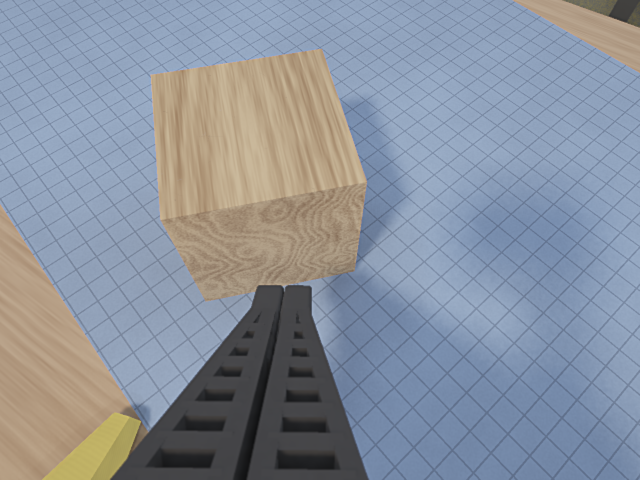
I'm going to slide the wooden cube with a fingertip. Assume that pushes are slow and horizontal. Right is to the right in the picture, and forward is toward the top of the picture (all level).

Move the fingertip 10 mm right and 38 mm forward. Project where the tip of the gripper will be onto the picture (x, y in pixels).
[323, 184]

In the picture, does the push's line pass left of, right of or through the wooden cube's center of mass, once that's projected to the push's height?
Right of it

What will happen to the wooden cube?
It slides, and turns counterclockwise by about 15° (seen from above).

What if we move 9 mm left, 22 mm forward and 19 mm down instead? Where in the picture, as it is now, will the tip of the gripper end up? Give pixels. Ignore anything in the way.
[262, 260]

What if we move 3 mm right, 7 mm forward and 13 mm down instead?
[299, 294]

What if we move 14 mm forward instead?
[286, 255]

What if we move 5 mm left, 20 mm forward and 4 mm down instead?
[272, 241]

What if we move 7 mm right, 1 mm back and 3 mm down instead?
[313, 308]

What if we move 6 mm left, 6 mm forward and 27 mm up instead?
[249, 227]
